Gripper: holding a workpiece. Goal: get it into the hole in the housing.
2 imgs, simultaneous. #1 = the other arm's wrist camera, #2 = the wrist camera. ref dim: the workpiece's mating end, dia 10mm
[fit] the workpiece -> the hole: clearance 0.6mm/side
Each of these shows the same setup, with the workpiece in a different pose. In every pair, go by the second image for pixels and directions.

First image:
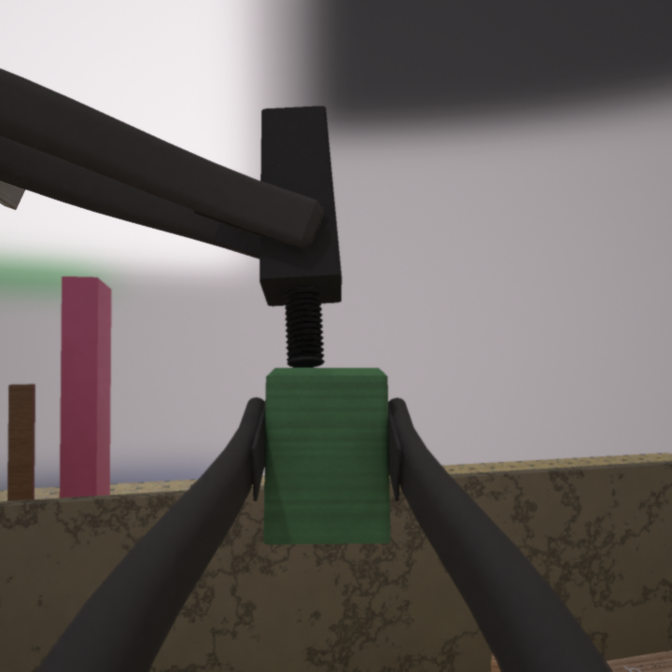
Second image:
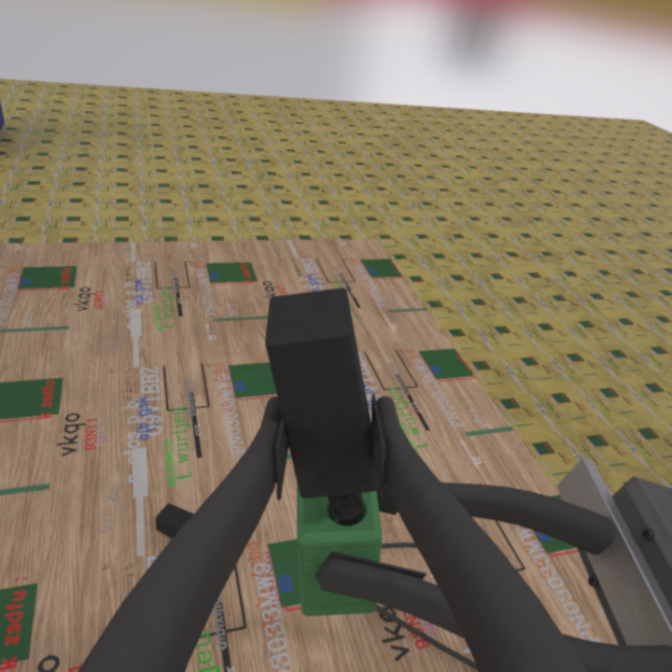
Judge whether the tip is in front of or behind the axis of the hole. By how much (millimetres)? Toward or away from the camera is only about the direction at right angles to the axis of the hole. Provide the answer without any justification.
0 mm

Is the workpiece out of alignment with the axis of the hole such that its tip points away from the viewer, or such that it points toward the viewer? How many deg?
Away, 3 deg

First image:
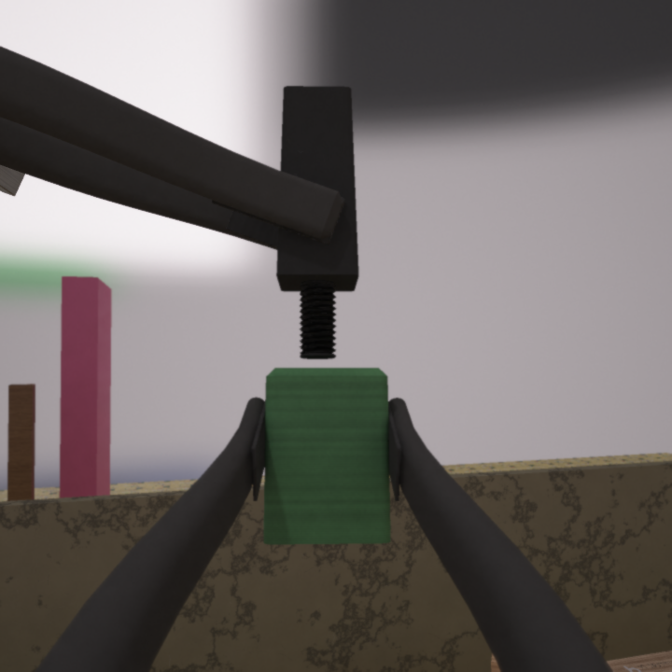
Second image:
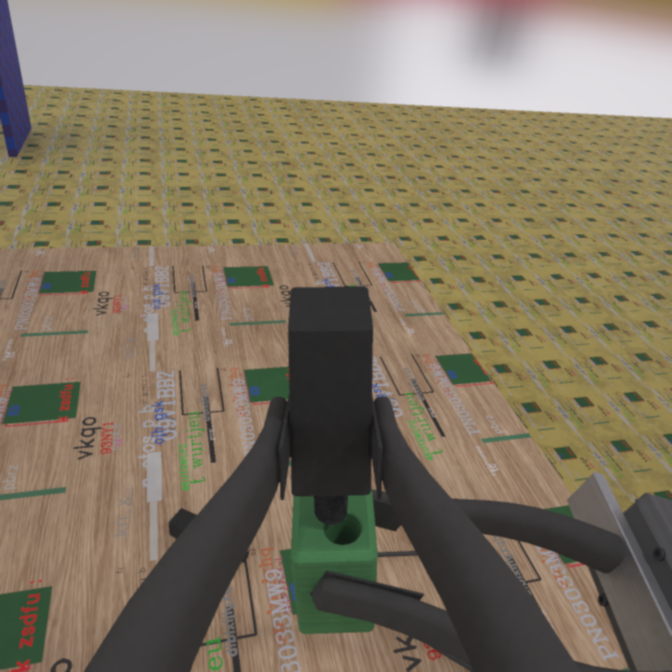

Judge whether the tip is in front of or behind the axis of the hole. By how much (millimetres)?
Behind, 3 mm

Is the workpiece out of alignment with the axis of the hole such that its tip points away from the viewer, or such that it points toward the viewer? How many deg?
0 deg

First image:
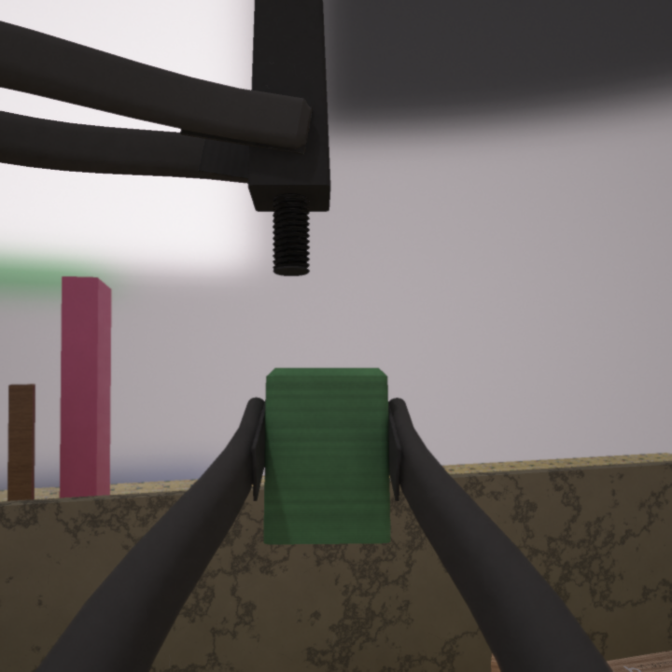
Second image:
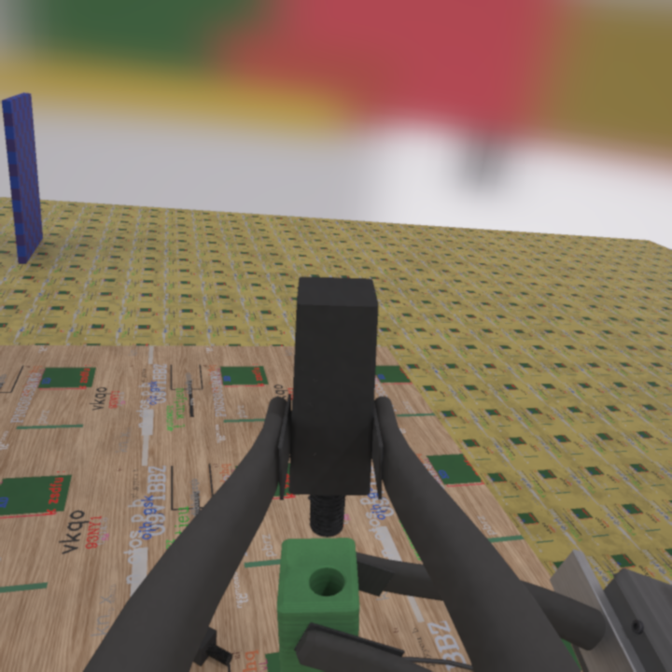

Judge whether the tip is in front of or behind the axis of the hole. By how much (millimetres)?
In front, 4 mm

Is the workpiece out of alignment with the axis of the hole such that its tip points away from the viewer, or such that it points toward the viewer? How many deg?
Away, 1 deg

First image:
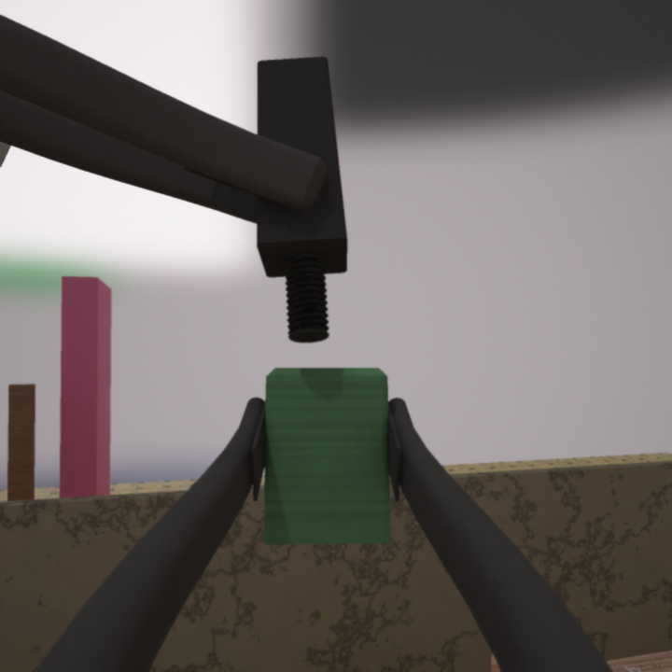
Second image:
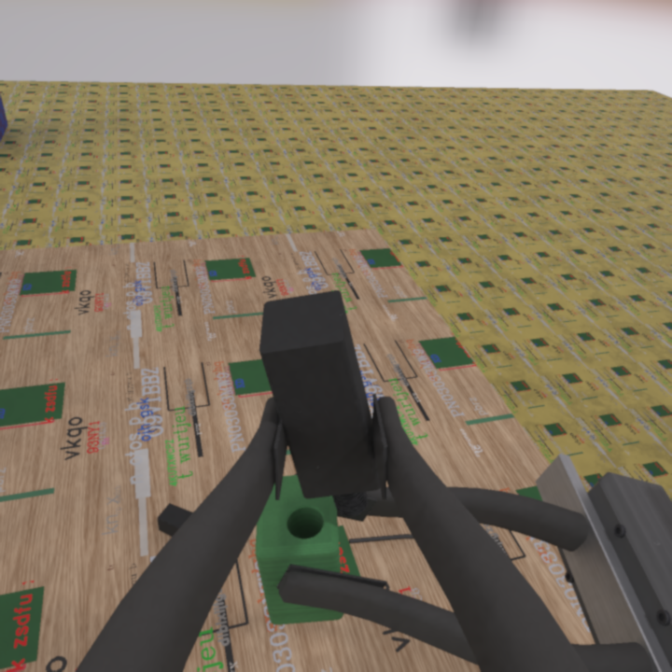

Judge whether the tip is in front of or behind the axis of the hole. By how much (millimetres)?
0 mm

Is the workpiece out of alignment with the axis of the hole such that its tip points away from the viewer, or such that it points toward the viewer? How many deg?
Away, 3 deg

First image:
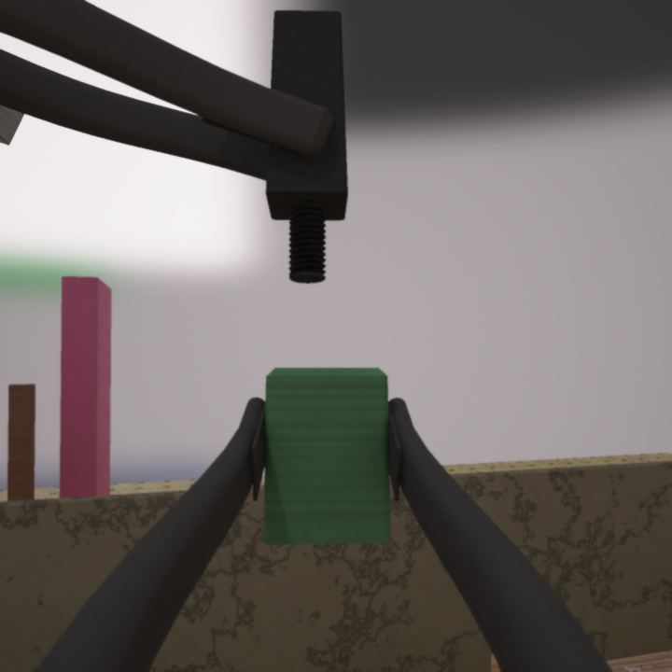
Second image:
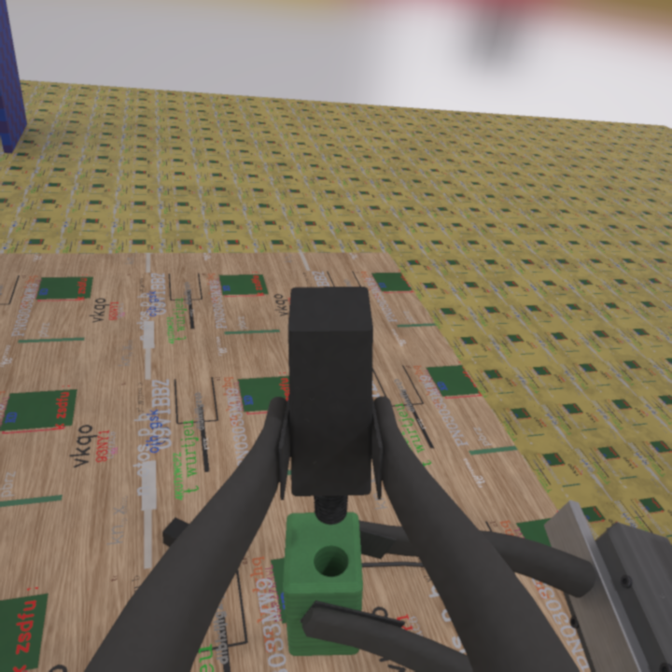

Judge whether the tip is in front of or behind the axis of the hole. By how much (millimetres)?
0 mm

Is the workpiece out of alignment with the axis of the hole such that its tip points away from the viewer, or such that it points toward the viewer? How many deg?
0 deg

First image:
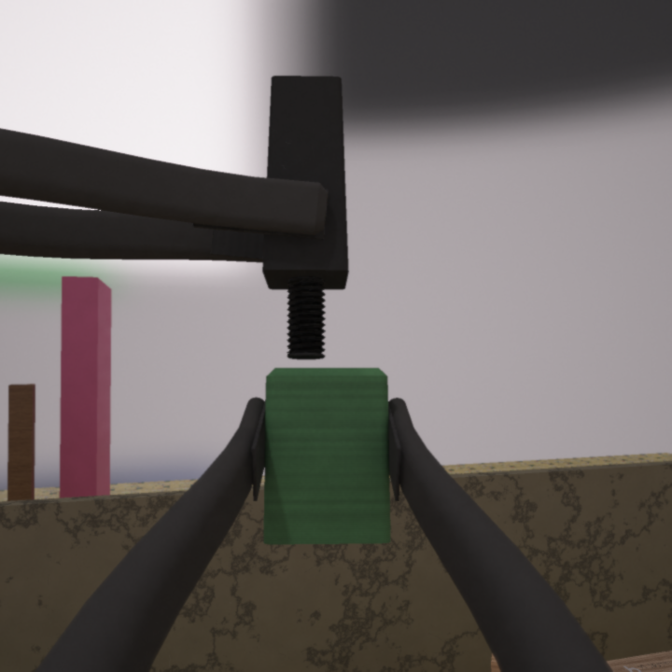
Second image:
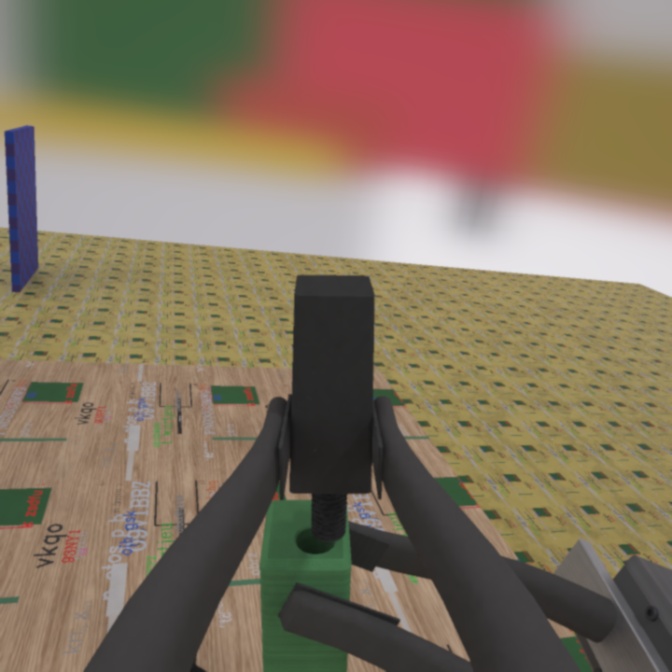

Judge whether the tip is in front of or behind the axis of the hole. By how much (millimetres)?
0 mm

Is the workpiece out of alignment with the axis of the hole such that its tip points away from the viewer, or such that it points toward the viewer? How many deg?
0 deg
